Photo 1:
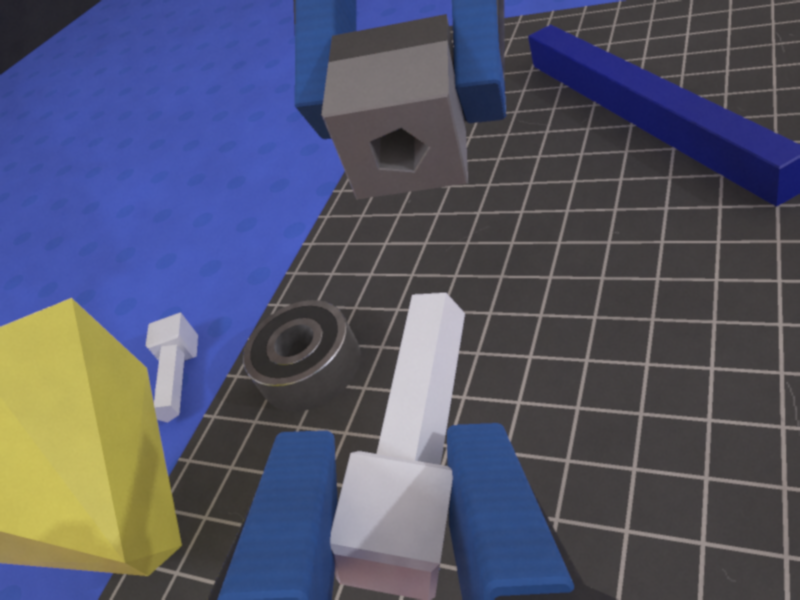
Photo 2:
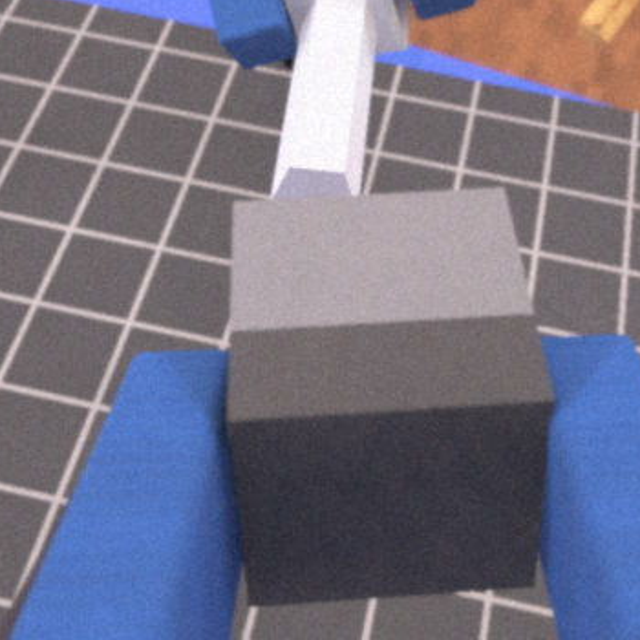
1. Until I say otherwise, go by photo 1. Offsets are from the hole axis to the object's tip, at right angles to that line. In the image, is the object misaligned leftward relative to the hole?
No
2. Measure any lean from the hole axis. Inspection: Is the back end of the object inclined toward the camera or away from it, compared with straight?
The back end is inclined 4° toward the camera.
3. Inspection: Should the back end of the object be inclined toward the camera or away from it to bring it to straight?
The back end should be inclined 4° away from the camera.
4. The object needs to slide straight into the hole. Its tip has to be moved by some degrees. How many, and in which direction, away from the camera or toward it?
4 degrees, toward the camera.
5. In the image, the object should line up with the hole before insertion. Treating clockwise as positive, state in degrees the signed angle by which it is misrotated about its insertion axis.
+13°
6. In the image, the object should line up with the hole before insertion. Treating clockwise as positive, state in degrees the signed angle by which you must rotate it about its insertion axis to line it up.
-13°
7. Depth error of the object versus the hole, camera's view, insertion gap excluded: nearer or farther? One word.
farther
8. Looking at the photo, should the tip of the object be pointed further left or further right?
It should be pointed further left.
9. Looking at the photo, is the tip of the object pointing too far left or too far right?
It's pointing too far right.
